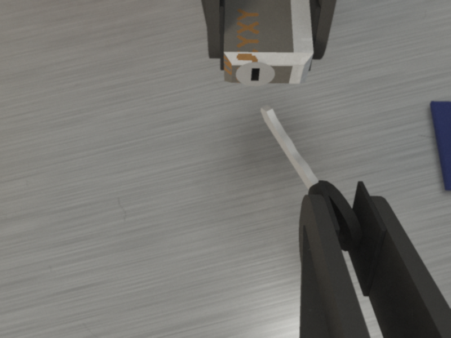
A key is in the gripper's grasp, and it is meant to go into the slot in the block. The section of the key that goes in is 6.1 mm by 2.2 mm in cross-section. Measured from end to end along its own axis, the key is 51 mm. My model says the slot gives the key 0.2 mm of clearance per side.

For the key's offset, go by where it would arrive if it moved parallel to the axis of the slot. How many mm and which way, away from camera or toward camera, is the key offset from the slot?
7.8 mm away from the camera.

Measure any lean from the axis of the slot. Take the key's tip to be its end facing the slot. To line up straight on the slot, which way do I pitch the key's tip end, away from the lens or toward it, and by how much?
Away from the lens, 5°

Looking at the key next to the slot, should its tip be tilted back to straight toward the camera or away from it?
Its tip should be tilted back away from the camera.

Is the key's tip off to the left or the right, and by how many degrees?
The left, 29°

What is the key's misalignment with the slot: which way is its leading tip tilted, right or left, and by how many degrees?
Left, 29 degrees

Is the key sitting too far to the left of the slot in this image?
No

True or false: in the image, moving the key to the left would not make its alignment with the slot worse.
True

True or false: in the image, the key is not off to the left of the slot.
True
